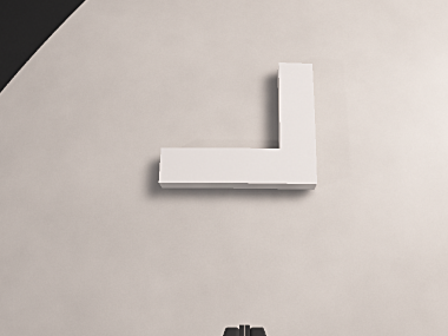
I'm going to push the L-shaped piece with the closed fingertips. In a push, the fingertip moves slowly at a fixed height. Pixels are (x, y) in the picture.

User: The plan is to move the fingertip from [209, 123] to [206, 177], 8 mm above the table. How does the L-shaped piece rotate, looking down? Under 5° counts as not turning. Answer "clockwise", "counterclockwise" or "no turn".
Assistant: counterclockwise
